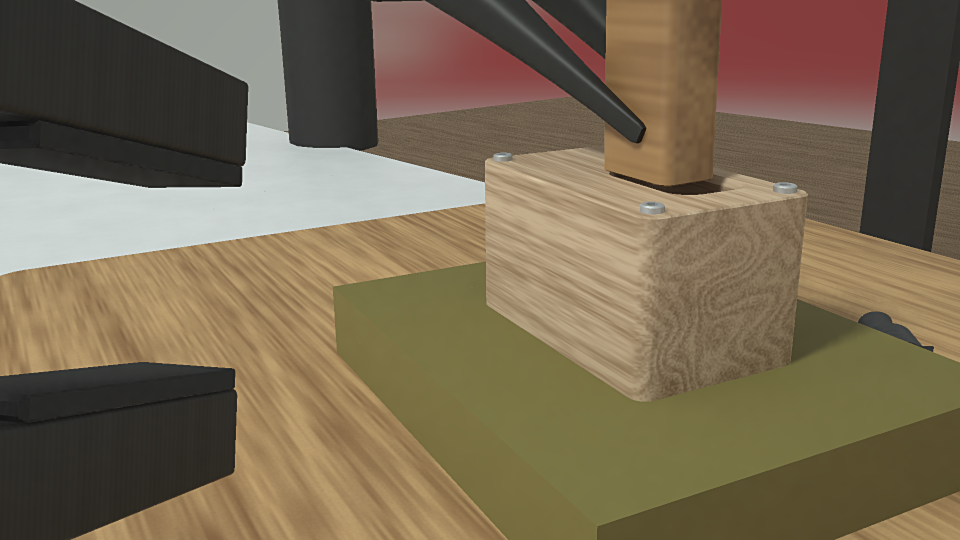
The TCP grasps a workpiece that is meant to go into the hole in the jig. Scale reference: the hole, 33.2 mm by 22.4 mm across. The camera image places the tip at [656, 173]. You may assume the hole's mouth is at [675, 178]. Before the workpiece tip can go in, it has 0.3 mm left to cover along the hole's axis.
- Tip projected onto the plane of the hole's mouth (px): [656, 174]
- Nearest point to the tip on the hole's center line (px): [675, 177]
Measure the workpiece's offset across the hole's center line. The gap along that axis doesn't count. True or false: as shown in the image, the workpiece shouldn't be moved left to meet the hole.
True
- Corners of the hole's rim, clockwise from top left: [608, 172], [670, 164], [747, 185], [682, 195]
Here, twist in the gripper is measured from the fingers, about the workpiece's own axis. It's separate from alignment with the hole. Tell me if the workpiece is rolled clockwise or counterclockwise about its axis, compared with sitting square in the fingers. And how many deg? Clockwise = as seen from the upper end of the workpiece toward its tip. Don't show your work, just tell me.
Clockwise, 4°
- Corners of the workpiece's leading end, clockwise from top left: [600, 169], [649, 161], [716, 178], [664, 187]
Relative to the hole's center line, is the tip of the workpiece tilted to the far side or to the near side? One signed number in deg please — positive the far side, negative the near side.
1
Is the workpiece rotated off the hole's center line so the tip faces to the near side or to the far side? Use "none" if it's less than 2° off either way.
none
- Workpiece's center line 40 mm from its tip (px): [661, 29]
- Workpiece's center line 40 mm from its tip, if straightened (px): [664, 29]
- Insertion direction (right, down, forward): [0.01, 0.95, 0.31]
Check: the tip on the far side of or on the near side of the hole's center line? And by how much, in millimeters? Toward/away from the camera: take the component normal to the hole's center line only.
Far side, 4 mm
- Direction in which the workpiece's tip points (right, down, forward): [0.03, 0.95, 0.32]
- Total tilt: 1°
